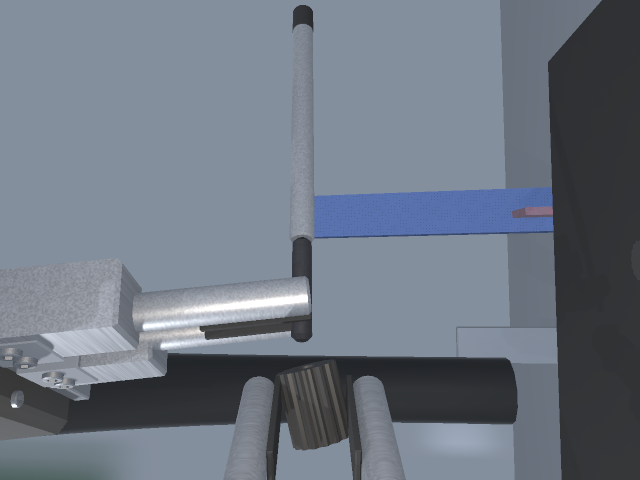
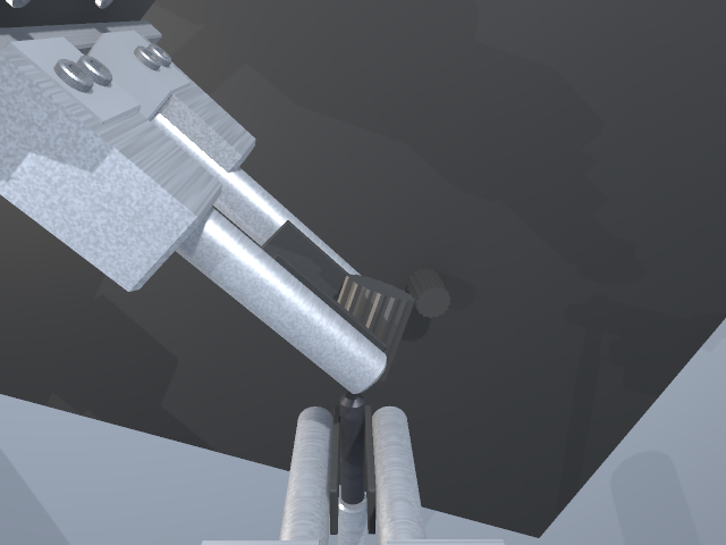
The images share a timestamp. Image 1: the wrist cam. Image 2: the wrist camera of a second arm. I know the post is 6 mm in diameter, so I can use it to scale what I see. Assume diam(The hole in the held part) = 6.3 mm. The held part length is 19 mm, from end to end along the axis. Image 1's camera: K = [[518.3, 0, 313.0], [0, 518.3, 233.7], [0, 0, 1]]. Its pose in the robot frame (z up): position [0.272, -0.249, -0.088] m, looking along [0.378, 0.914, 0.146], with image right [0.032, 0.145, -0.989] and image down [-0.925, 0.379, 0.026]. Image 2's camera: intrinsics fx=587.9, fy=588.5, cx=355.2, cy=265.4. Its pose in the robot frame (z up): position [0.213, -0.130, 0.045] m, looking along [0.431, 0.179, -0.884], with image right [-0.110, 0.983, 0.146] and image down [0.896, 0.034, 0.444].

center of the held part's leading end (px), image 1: (306, 366)
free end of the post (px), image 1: (301, 340)
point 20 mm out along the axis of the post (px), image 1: (301, 415)
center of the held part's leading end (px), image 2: (352, 365)
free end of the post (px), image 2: (352, 395)
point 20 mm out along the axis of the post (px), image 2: (352, 319)
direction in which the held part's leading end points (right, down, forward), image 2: [-0.33, 0.93, 0.15]
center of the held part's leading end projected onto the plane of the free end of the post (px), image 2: (352, 392)
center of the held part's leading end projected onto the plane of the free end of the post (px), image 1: (306, 340)

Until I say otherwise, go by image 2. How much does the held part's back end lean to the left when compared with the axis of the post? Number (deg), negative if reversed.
-19.2

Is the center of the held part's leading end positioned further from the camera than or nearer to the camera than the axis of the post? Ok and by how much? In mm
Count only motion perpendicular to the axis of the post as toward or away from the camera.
further, 1.2 mm

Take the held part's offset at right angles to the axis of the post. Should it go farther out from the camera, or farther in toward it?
Farther in toward the camera, 1.2 mm.

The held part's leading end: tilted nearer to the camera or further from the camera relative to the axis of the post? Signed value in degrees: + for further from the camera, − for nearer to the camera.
-14.2

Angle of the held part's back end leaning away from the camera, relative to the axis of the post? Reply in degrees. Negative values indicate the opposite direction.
14.2

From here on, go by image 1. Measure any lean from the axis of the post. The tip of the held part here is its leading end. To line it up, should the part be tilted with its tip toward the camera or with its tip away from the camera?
Tilt it 19.6° with its tip away from the camera.

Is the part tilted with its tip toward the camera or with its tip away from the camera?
It's tilted 19.6° with its tip toward the camera.

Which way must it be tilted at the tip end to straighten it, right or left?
right

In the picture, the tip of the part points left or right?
left

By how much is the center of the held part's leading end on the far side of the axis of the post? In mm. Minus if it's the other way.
0.1

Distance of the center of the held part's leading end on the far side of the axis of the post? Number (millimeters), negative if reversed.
0.1
